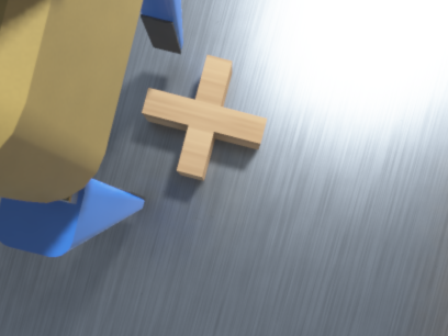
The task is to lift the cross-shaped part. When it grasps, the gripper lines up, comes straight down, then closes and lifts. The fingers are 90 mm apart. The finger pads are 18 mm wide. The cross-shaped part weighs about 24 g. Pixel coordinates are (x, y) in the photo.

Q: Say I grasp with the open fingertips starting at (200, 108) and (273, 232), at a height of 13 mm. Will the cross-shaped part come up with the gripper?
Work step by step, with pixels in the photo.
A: Way in: a finger hits the cross-shaped part at (186, 111).
Answer: No.
